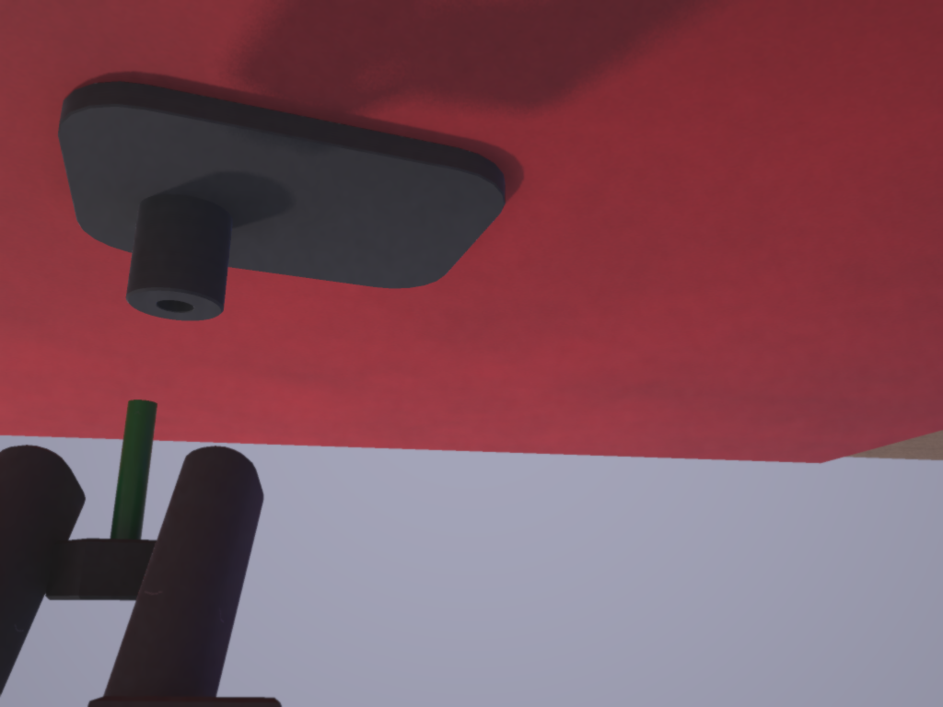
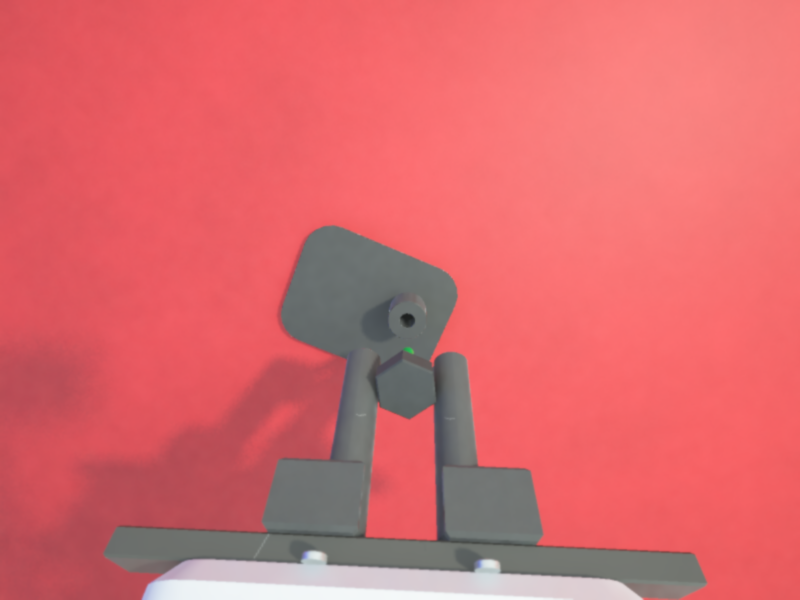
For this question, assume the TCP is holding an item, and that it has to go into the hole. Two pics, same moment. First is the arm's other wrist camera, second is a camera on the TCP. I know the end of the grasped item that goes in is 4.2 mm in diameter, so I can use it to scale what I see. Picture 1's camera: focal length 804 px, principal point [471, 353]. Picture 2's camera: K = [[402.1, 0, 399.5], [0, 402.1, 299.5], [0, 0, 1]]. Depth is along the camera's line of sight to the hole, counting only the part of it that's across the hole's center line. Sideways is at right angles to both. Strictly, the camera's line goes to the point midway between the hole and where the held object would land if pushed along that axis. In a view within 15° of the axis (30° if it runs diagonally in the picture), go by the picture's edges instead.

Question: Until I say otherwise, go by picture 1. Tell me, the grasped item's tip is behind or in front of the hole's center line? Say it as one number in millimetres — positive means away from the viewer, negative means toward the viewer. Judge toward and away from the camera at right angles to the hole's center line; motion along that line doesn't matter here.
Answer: -6
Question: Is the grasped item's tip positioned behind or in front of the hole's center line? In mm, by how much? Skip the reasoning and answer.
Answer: 6 mm in front
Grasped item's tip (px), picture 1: [142, 402]
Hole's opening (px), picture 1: [175, 306]
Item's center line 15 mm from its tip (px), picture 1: [130, 503]
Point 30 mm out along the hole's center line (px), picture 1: [153, 490]
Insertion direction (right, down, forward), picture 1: [0.01, -0.96, 0.29]
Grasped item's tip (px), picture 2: [407, 352]
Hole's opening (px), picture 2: [407, 320]
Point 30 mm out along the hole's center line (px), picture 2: [406, 347]
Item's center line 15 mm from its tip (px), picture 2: [406, 370]
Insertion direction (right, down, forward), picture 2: [0.03, -0.23, 0.97]
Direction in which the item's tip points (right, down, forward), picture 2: [0.04, -0.24, 0.97]
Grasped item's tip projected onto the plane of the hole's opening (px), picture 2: [408, 336]
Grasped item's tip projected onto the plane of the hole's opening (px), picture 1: [157, 292]
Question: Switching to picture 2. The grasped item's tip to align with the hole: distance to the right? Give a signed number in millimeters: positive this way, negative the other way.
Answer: -1
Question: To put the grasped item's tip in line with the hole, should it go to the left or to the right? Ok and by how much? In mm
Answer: 1 mm left
